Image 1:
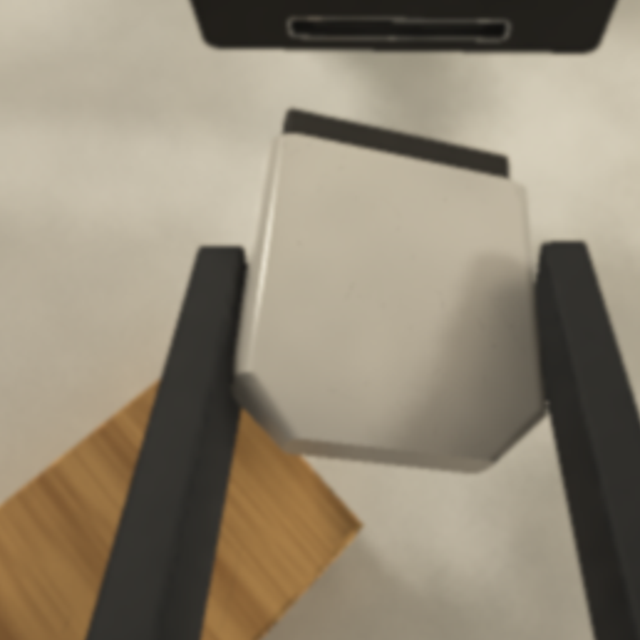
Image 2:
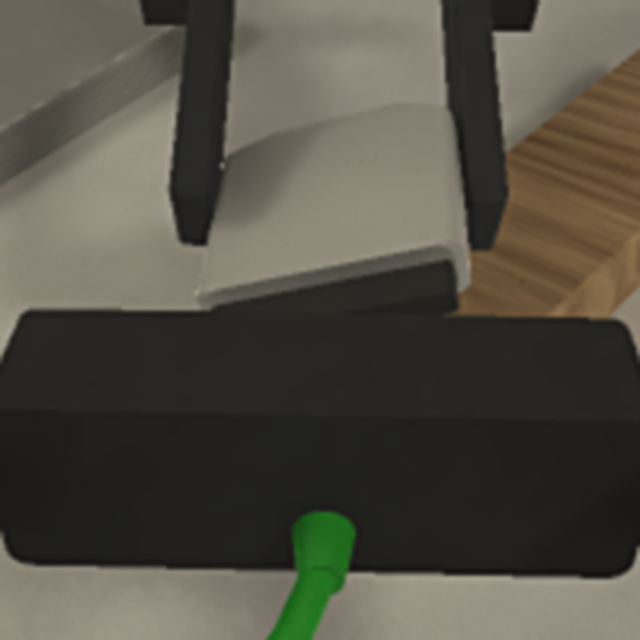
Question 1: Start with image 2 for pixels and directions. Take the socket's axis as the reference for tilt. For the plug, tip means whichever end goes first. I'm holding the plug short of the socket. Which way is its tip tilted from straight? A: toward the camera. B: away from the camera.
B
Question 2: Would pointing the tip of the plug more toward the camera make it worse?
No
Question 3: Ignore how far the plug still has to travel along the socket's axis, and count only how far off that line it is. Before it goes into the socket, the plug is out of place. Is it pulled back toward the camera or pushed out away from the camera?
Pushed out
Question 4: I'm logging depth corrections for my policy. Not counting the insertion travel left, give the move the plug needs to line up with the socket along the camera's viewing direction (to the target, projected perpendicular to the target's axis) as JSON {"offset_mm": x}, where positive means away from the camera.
{"offset_mm": -1}
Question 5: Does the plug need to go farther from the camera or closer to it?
Closer to the camera, by 1 mm.
